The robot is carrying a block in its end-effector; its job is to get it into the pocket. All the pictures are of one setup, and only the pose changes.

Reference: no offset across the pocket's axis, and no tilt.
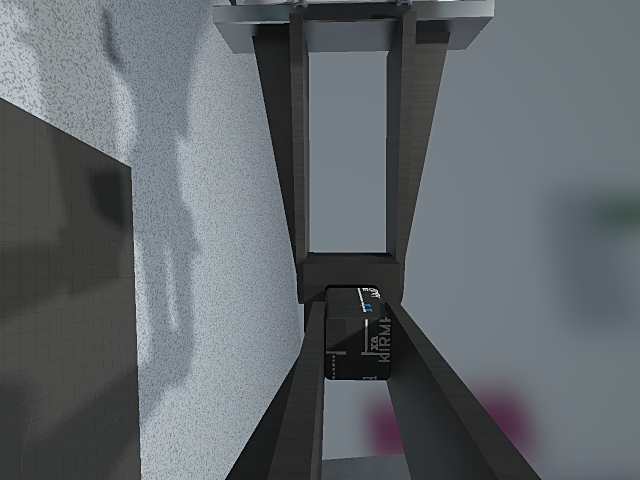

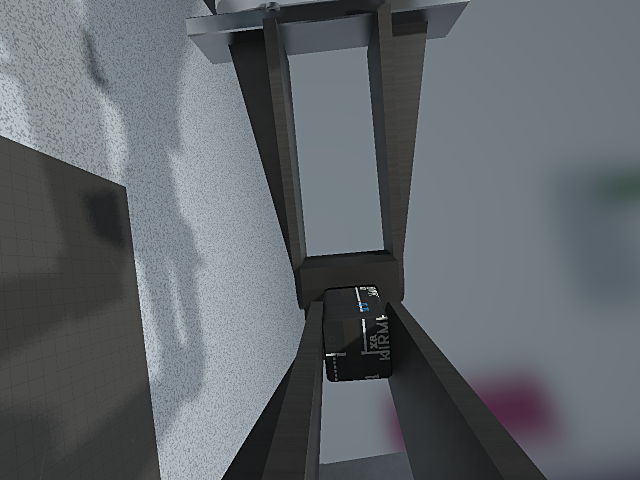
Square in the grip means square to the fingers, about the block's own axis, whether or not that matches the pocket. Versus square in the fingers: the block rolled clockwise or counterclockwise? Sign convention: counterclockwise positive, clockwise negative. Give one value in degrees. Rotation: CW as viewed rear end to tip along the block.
+5
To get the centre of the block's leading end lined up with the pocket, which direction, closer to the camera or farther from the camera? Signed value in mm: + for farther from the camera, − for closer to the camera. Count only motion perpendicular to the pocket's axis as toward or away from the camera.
0.0
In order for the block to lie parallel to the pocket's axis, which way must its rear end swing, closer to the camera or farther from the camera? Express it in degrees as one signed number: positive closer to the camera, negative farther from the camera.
0
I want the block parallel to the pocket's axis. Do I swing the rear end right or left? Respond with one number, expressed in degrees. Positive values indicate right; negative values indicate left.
0
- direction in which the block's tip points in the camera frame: [0.04, -0.14, 0.99]

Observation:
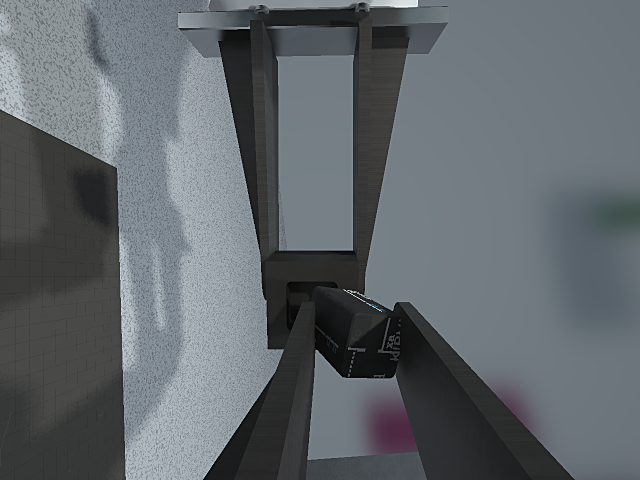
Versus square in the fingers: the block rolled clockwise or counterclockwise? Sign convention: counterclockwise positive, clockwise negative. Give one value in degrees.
-14
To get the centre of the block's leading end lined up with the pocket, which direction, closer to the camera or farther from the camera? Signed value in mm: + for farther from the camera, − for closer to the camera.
+0.6
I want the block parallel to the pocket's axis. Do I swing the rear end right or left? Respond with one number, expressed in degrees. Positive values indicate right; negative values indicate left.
-25
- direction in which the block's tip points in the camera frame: [-0.39, -0.13, 0.91]

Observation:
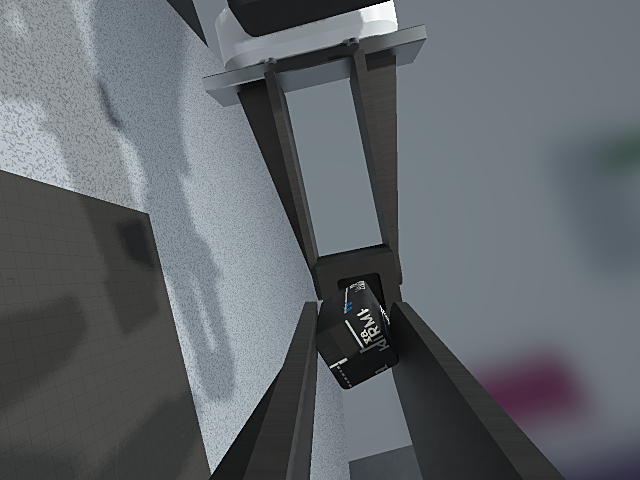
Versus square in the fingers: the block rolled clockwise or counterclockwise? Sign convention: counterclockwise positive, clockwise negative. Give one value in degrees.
+32
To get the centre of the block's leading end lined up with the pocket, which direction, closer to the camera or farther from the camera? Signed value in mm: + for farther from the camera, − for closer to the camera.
+4.4
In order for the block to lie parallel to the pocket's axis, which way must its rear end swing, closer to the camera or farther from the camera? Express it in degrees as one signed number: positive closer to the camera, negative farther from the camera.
0
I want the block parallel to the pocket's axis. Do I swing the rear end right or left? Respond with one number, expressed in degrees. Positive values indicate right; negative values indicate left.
+3
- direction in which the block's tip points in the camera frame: [0.09, -0.16, 0.98]

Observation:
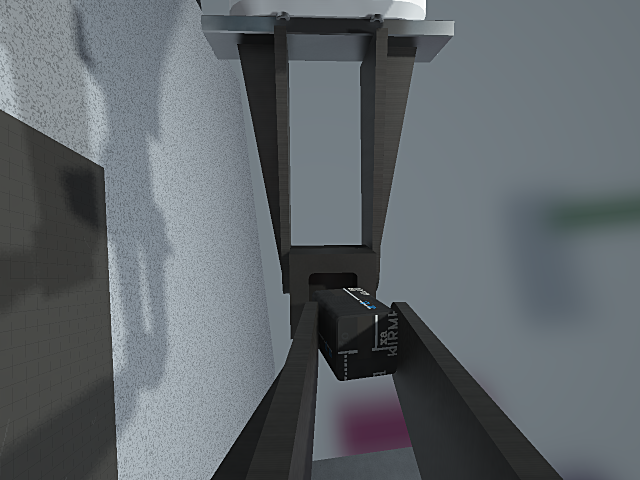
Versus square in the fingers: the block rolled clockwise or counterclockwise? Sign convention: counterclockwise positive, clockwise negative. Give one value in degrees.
0
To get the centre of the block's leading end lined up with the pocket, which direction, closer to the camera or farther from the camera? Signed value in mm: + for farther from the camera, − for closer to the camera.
-1.6
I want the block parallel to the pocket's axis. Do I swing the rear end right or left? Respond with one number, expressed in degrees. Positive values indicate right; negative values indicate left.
-11
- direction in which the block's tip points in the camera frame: [-0.25, -0.10, 0.96]

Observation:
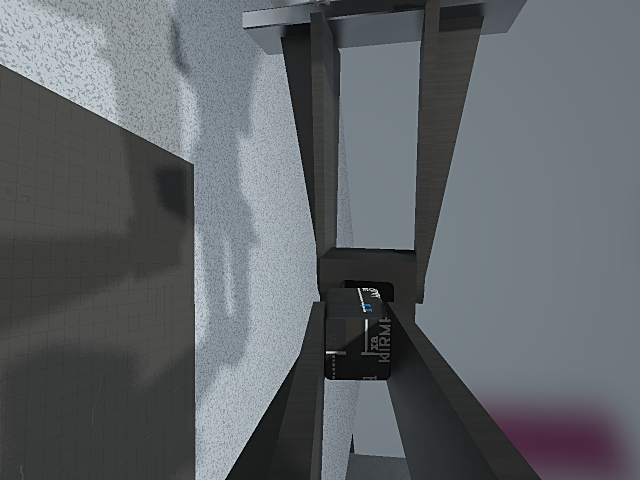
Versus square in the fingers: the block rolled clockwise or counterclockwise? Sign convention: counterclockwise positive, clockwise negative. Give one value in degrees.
0
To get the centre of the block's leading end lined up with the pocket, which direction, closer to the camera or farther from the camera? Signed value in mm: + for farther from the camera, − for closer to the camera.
-2.4
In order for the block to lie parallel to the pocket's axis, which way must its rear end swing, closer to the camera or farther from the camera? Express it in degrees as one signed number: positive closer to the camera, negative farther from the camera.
-4
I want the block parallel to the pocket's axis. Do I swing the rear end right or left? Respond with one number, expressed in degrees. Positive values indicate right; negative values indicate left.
-10
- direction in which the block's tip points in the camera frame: [0.03, -0.14, 0.99]

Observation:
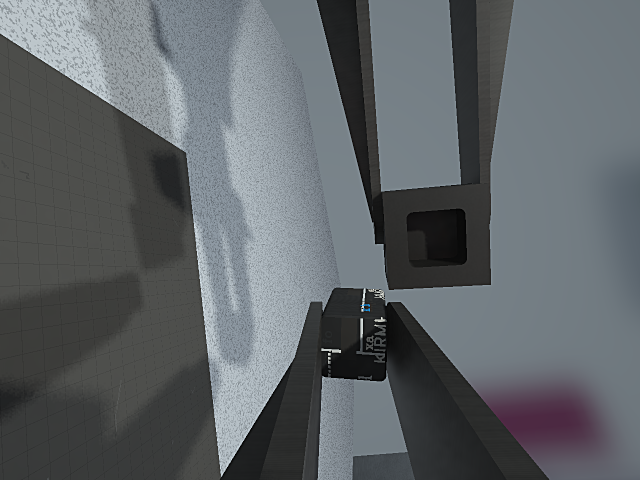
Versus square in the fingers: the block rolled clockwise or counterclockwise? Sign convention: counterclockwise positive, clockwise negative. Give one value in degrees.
0
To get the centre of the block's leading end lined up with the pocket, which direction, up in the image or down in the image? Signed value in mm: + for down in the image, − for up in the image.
-24.8
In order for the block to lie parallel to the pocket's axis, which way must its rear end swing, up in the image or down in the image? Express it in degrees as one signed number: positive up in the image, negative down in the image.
-1
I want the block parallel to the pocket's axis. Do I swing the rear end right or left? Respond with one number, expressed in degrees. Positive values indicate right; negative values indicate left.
+1
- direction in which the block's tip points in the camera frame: [0.15, -0.13, 0.98]

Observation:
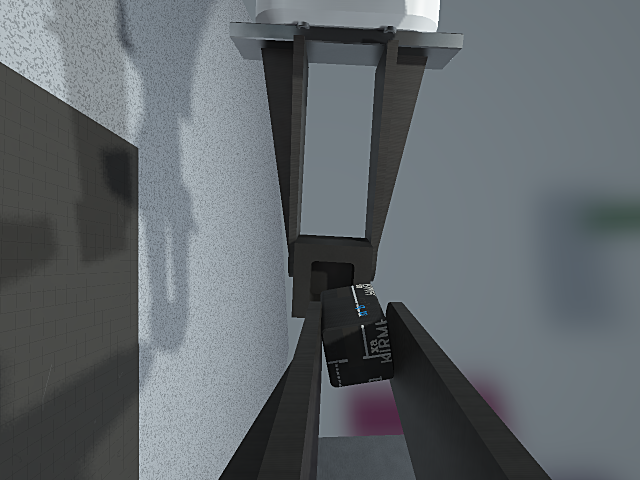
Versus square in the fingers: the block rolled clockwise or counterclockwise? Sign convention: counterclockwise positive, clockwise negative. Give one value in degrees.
+10
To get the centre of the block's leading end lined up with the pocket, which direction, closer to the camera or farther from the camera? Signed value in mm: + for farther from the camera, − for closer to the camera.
-0.8
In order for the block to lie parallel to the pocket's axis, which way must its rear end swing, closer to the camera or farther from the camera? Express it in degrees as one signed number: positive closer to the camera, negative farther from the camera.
+3
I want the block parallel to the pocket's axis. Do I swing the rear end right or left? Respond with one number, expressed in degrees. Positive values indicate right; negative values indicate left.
-1
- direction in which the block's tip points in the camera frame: [0.00, -0.22, 0.97]
